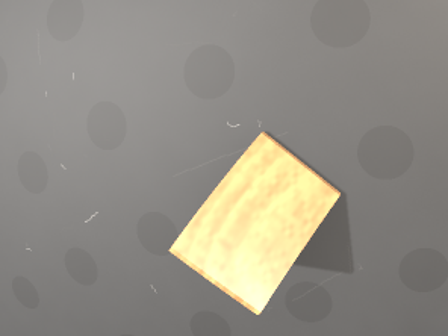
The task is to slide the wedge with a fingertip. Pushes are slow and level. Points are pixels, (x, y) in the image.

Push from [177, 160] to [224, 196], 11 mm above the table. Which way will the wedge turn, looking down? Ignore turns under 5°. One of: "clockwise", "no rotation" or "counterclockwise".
no rotation
